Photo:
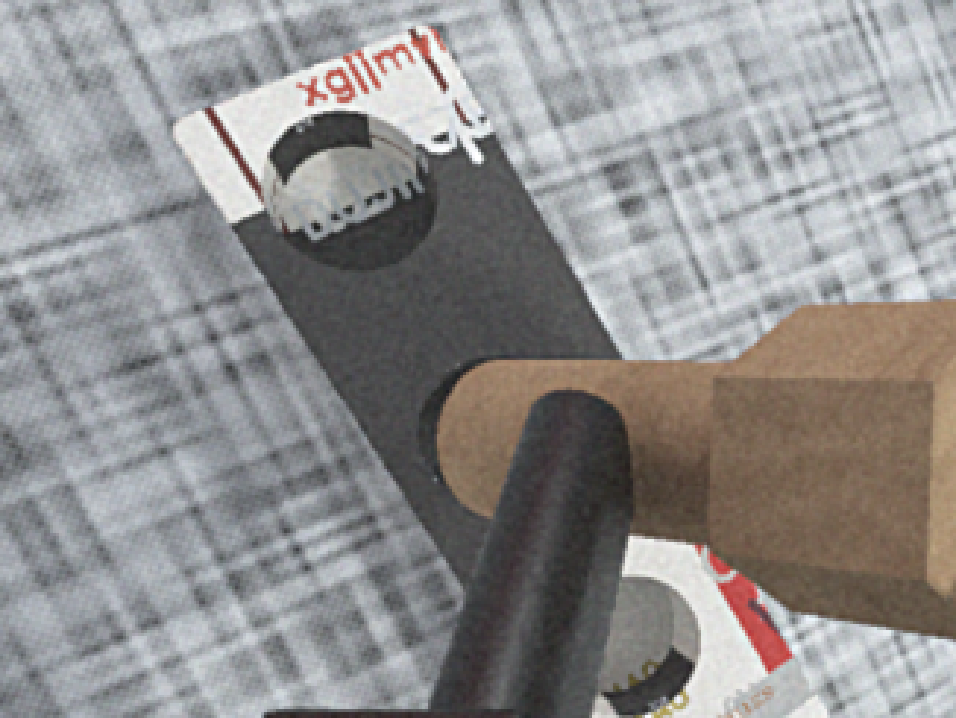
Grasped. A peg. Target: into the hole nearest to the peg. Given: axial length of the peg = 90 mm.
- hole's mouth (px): (499, 431)
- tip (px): (506, 439)
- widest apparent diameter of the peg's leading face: 158 px
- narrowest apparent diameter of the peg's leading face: 129 px
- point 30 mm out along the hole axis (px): (512, 428)
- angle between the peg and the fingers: 65 degrees
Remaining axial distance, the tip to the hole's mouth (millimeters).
Can't tell exactly from nearly end-on: roughly 6 to 26 mm. A side view would help.
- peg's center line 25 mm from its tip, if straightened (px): (519, 438)
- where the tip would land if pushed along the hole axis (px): (500, 440)
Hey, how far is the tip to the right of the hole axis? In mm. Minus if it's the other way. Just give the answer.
0.1
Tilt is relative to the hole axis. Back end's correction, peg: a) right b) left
b
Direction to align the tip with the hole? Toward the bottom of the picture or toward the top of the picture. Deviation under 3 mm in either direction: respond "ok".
ok
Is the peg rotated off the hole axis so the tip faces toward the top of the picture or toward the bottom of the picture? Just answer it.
up
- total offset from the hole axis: 1.7 mm
